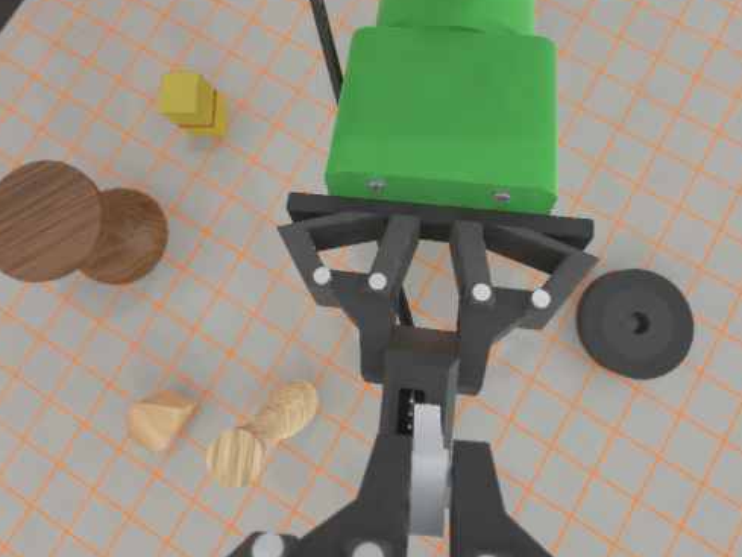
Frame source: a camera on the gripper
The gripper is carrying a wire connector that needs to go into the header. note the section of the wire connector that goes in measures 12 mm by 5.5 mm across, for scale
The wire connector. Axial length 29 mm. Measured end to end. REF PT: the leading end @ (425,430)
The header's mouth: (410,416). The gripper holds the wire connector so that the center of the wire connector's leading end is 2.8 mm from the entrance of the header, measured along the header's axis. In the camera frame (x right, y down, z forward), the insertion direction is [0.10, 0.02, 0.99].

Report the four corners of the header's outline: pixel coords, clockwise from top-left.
(399,387), (425,390), (420,445), (394,441)
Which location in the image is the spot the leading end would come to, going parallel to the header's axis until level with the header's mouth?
(426,426)
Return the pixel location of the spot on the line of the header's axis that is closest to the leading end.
(409,420)
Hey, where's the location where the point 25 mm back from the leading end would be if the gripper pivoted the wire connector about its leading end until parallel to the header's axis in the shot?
(421,485)
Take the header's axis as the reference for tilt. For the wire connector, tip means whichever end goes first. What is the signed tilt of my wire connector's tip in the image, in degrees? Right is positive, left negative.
-2°
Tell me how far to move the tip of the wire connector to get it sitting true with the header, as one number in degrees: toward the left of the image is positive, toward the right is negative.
-2°
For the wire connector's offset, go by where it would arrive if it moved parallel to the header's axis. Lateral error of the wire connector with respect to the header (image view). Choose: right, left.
Right
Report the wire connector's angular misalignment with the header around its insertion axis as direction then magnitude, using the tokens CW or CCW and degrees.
CCW 3
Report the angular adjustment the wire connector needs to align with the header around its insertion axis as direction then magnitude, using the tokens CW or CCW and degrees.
CW 3
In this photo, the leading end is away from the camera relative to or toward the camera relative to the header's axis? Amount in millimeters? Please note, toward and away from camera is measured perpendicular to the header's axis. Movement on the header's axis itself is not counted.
Away, 2 mm
